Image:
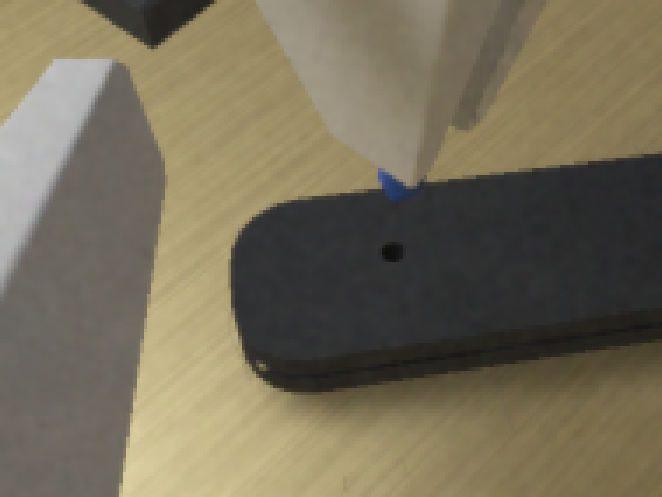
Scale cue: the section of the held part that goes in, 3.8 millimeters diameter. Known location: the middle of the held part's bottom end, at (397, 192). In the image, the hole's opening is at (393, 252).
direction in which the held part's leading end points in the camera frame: [-0.21, 0.44, 0.87]
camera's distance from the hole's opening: 23.7 cm
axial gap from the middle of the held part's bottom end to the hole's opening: 20.9 mm
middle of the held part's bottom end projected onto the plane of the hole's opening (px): (401, 257)
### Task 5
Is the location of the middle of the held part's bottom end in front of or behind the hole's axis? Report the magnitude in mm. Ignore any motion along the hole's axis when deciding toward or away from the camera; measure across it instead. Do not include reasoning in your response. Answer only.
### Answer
in front, 1.3 mm
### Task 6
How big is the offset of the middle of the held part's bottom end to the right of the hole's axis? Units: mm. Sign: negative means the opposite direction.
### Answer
1.4
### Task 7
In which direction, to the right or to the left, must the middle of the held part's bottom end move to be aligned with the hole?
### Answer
left
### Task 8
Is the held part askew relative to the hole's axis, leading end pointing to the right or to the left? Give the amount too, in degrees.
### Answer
Hard to tell from this view: somewhere between 22° left and 21° right. A closer look or another angle would help.
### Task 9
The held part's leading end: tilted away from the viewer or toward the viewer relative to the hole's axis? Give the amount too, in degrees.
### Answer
Unclear from this view: probably between 2° away and 53° away. A closer look or another angle would help.
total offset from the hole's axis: 1.9 mm
